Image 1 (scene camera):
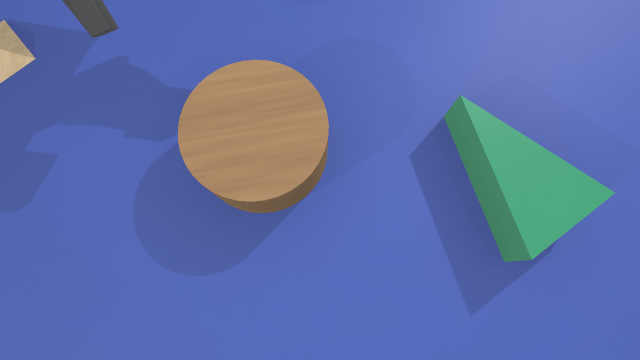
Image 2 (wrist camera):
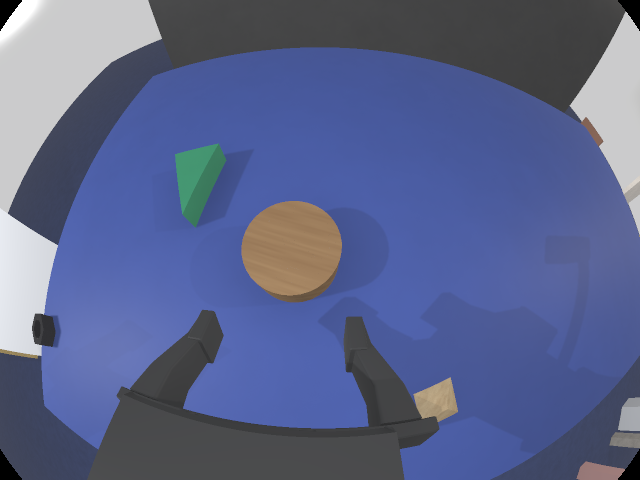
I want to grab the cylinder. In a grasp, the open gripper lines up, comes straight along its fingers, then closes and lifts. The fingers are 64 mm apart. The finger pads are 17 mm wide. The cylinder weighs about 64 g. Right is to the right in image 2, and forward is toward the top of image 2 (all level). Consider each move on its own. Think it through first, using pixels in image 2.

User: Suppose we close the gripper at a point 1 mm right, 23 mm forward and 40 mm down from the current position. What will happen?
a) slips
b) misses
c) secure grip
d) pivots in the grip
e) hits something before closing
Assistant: Open fingertips: [246, 295] and [338, 297]
Their height above the table: 14 mm
Way in: clear.
The fingers overlap it by 9 mm from their tips.
They meet a corner or a slope.
That's too steep for friction to hold.
Answer: a

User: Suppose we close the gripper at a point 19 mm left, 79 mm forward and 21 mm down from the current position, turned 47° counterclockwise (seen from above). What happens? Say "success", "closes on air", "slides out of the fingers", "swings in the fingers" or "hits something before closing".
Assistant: Open fingertips: [228, 240] and [297, 182]
Their height above the table: 33 mm
Way in: clear.
The fingers overlap it by 7 mm from their tips.
They meet a corner or a slope.
That's too steep for friction to hold.
Answer: slides out of the fingers
